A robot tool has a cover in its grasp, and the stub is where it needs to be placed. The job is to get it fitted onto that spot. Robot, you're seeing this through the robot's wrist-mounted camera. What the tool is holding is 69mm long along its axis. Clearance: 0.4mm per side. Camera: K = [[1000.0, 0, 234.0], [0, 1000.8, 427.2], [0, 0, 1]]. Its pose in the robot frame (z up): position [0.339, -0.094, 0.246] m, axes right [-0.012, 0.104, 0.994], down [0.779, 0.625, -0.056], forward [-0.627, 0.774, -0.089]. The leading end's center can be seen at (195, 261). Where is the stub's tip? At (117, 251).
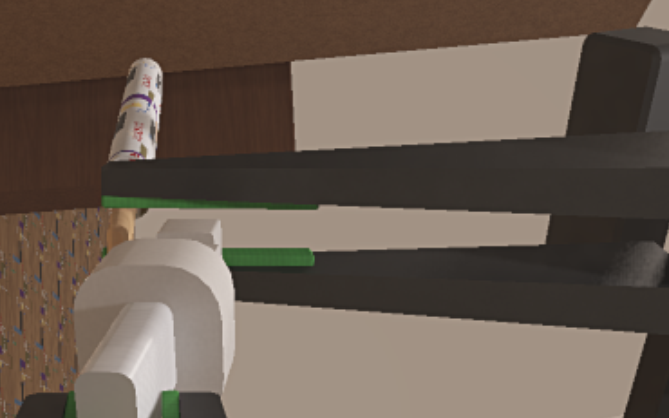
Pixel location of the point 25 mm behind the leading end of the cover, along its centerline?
(170, 306)

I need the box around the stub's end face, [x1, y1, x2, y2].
[112, 232, 123, 270]

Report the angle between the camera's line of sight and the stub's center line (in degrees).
22

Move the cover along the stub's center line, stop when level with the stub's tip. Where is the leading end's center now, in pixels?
(195, 255)

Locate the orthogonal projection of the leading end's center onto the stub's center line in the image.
(116, 257)

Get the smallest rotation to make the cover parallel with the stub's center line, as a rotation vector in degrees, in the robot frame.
[-3, -8, 6]

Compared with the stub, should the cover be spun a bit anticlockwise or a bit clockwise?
clockwise

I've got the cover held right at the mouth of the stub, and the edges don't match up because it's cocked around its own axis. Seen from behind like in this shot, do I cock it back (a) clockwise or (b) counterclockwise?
a

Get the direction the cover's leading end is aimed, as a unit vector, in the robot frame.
[-0.90, 0.42, 0.07]

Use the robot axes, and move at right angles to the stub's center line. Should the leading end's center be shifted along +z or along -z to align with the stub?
-z

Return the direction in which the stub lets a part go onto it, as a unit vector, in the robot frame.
[-0.94, 0.33, -0.08]

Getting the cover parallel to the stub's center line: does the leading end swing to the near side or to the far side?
near side

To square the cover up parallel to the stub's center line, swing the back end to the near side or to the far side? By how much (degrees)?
4 deg to the far side

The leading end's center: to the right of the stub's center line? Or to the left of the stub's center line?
right

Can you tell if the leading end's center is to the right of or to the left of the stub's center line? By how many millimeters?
14 mm right

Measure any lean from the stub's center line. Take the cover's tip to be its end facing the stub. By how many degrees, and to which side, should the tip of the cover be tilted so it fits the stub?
10° to the left

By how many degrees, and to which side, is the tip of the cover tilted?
10° to the right

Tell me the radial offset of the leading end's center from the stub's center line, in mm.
14
